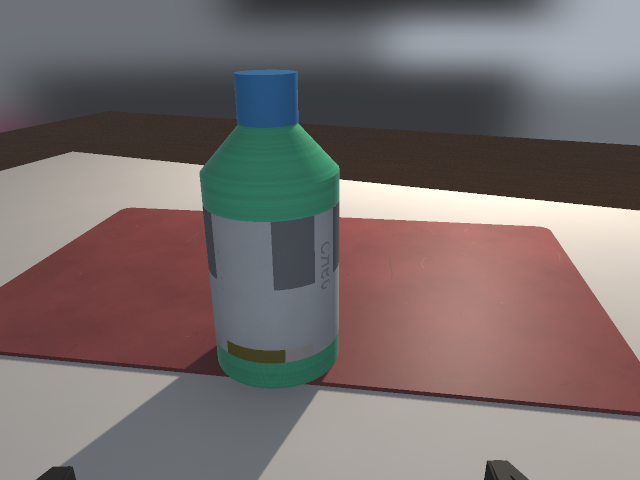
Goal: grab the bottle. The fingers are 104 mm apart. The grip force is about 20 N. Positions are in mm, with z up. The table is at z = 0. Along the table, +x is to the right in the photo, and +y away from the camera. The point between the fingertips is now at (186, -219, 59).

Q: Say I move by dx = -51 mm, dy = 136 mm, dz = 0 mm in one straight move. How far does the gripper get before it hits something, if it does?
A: About 125 mm

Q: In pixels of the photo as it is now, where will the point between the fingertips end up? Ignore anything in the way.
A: (197, 255)

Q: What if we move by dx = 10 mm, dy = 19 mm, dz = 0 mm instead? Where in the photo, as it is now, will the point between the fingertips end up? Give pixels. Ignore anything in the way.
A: (320, 420)

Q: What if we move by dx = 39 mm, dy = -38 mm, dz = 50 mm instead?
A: (513, 422)

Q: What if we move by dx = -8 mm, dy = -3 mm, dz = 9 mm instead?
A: (245, 456)

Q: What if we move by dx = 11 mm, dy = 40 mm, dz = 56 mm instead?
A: (320, 213)
